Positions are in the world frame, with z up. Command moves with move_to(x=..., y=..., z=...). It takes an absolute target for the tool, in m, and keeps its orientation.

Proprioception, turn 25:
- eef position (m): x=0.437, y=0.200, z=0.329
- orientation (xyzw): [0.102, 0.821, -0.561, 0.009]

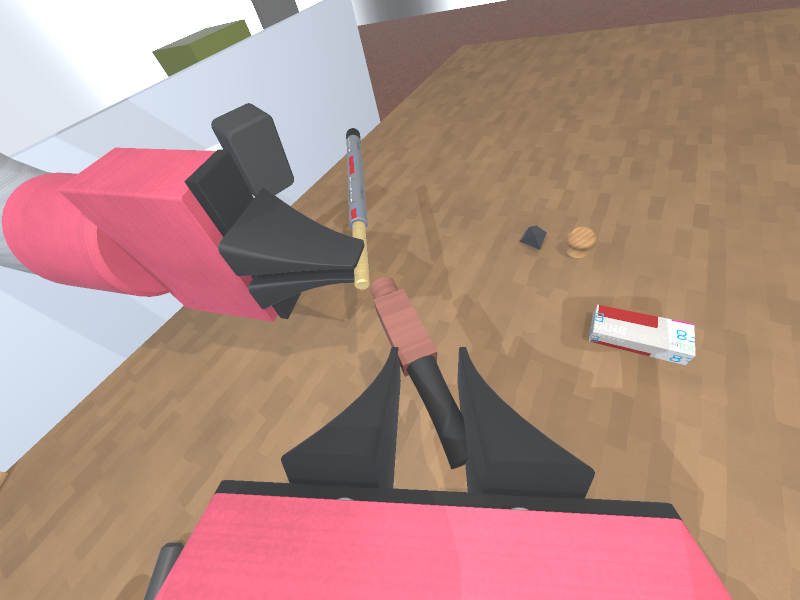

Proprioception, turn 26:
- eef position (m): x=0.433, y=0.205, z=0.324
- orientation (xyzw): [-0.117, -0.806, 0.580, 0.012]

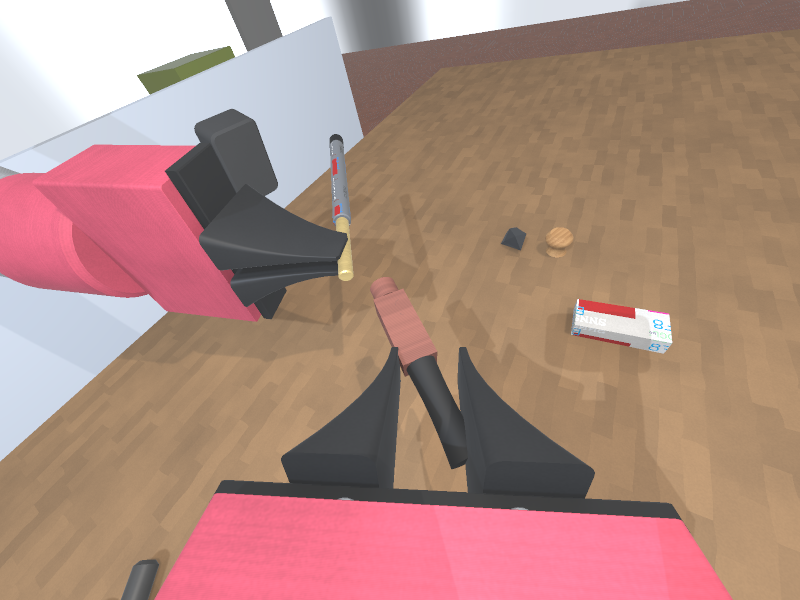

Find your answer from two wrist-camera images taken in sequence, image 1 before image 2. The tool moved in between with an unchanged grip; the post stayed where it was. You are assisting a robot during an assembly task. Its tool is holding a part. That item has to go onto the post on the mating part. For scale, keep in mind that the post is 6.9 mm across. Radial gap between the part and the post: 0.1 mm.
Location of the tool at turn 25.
x=0.437, y=0.200, z=0.329

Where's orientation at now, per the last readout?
[-0.117, -0.806, 0.580, 0.012]
